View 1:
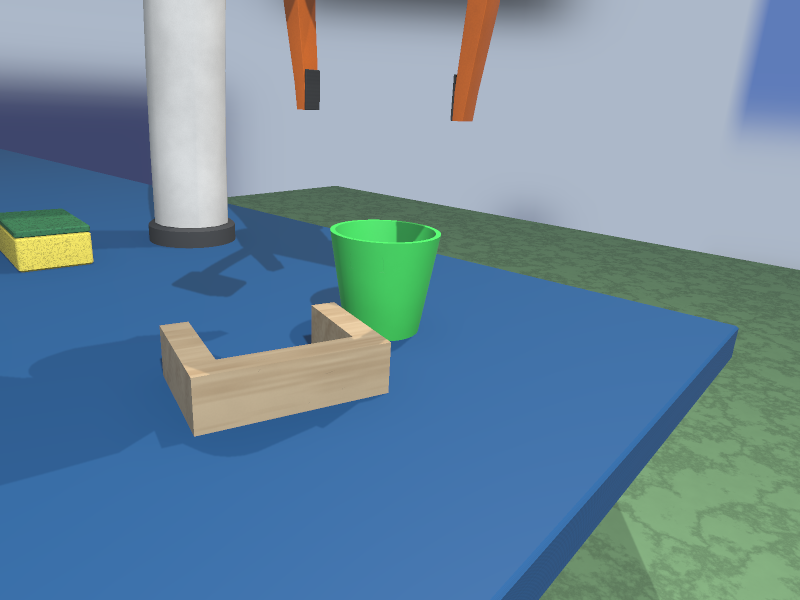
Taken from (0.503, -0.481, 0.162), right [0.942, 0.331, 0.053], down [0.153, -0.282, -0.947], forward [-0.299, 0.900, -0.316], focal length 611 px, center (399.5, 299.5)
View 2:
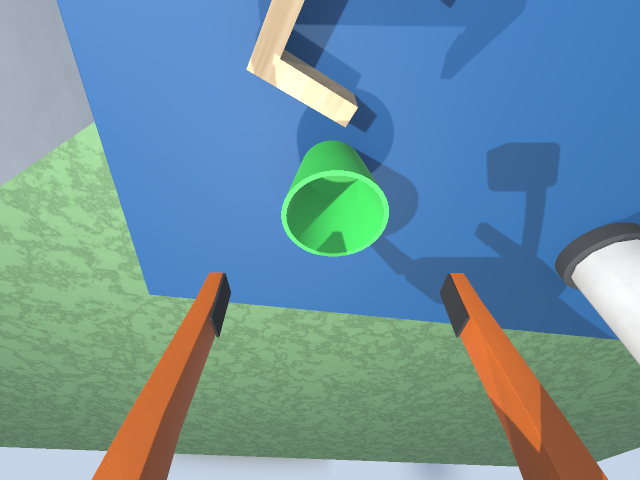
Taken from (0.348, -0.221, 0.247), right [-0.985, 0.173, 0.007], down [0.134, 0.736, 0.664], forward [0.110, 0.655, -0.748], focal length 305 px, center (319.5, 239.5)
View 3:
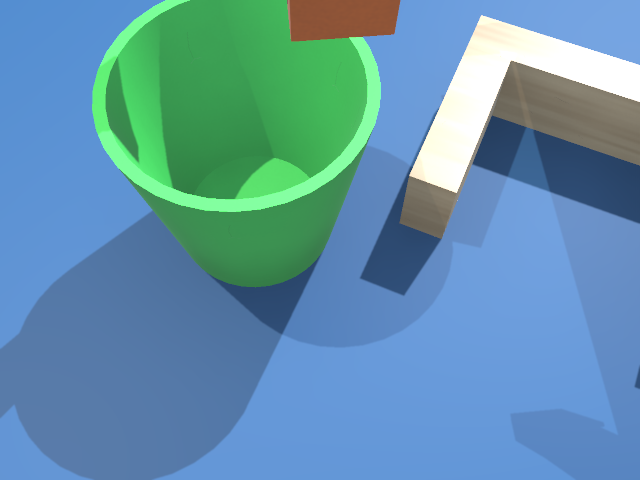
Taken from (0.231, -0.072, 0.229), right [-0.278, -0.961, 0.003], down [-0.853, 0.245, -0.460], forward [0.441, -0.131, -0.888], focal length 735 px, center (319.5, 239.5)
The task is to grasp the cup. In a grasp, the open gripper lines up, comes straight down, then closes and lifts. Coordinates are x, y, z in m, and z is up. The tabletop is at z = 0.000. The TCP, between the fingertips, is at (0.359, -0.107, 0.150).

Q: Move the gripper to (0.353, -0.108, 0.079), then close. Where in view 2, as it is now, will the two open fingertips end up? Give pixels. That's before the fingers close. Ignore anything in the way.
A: (259, 197) and (419, 198)

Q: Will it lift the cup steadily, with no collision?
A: No.

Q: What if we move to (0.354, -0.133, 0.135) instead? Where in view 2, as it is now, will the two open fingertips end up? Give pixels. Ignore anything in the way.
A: (224, 220) and (449, 221)

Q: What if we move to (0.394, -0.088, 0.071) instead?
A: (216, 222) and (359, 222)

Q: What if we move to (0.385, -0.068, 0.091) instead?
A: (232, 259) and (377, 259)

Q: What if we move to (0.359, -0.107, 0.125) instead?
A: (238, 248) and (429, 249)
